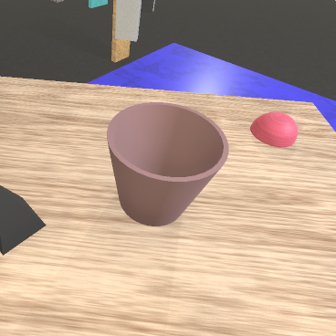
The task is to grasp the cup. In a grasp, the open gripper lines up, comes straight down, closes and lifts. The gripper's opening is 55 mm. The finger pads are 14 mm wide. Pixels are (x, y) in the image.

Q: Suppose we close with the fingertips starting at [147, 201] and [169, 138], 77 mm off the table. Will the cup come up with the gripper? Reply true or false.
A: false
